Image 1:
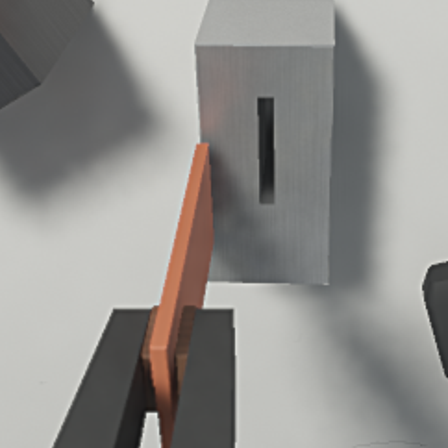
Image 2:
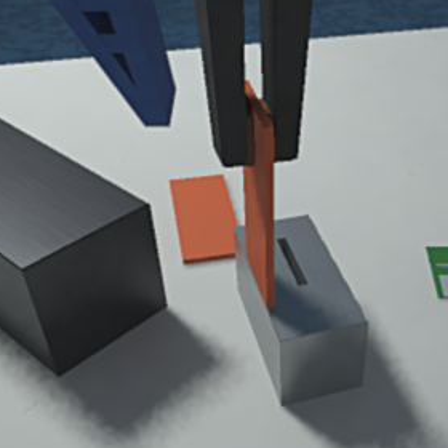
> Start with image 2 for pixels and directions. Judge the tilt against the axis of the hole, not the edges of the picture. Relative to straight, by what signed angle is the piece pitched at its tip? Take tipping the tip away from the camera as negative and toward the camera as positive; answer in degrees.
-2.3°

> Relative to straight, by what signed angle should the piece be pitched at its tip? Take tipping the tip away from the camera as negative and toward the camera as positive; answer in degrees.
+2.3°

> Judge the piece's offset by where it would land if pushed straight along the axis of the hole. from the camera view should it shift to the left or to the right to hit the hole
to the right

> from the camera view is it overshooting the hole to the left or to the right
to the left

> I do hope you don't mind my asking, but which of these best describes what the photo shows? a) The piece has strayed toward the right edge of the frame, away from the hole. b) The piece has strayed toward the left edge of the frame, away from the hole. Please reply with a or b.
b

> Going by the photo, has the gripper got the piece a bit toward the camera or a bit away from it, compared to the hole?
A bit toward the camera, 12.7 mm.
